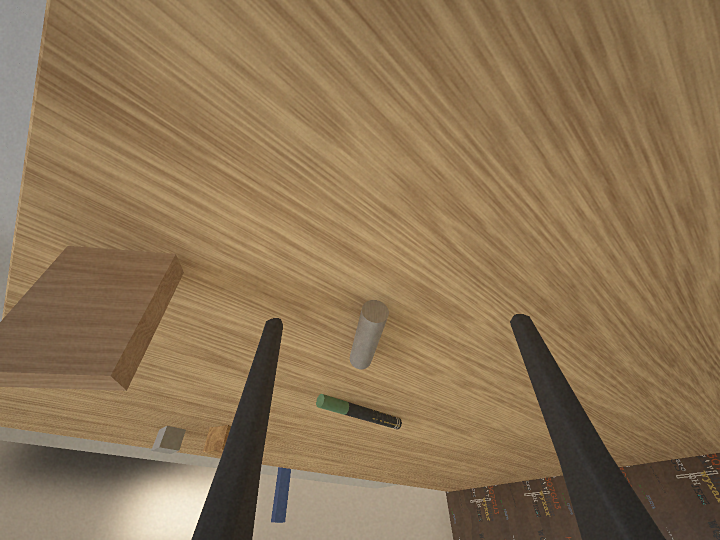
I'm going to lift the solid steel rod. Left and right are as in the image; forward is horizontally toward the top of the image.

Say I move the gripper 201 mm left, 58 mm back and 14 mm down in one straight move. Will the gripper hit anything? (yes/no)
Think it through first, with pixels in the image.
Path of the gripper's tip: (397, 320) to (50, 358)
Height above the table: 72 mm to 58 mm
After 84 mm, a finger hits the tall wooden block at (110, 375).
Answer: yes
